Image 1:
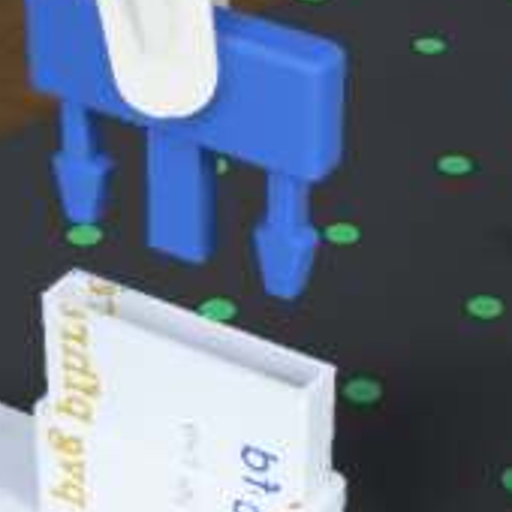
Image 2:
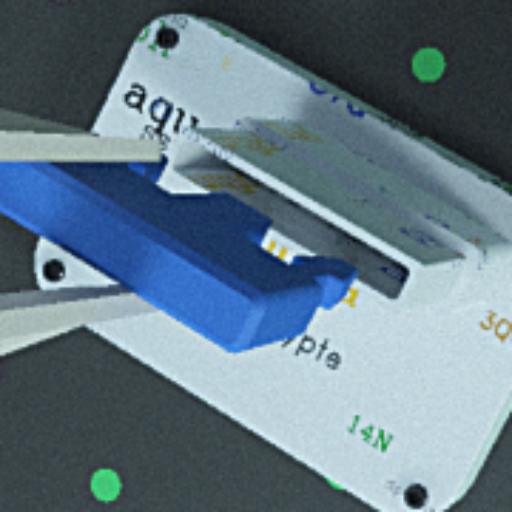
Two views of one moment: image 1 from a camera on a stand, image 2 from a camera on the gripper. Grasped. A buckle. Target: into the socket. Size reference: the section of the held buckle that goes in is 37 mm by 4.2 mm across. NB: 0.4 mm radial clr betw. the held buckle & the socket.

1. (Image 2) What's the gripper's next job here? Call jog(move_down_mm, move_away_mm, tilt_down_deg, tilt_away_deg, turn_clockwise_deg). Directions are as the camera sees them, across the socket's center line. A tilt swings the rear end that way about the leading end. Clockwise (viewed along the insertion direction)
jog(0.1, -0.2, 0, 0, 0)

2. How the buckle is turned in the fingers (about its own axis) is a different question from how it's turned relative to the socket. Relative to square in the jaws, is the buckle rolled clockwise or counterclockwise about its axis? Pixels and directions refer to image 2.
clockwise
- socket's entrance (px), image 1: (186, 331)
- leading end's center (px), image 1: (184, 250)
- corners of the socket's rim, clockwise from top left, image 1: (53, 294), (76, 275), (323, 369), (303, 390)
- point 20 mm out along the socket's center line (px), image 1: (185, 199)
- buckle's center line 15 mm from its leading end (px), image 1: (182, 147)
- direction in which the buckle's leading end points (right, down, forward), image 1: [-0.04, 0.79, 0.62]
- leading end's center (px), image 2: (244, 220)
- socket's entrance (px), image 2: (288, 218)
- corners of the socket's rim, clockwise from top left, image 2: (185, 136), (413, 269), (395, 303), (169, 168)
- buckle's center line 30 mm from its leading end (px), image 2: (112, 230)
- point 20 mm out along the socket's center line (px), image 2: (217, 223)
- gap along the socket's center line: 12.5 mm
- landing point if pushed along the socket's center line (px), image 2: (287, 217)
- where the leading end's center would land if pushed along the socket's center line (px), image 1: (184, 330)
